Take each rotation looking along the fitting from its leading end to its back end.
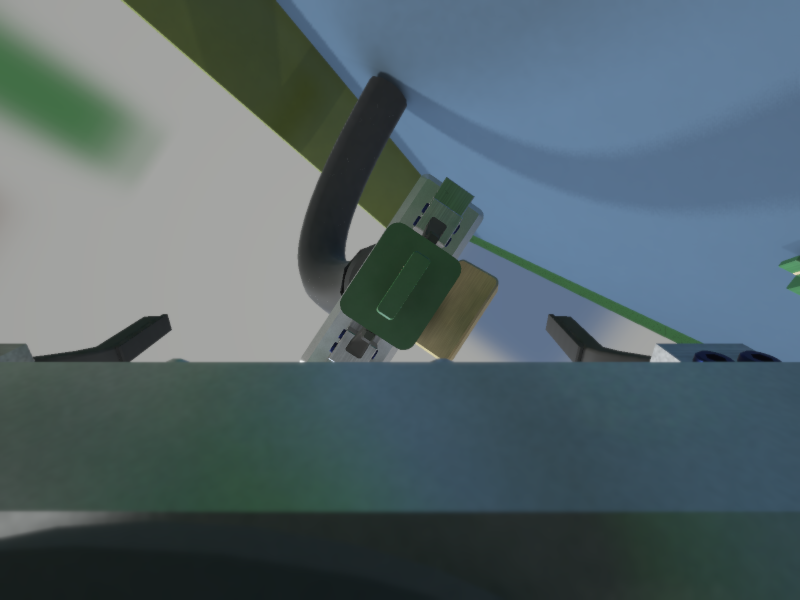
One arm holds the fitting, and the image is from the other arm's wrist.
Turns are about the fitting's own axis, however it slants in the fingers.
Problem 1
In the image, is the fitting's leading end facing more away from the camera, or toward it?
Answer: Toward
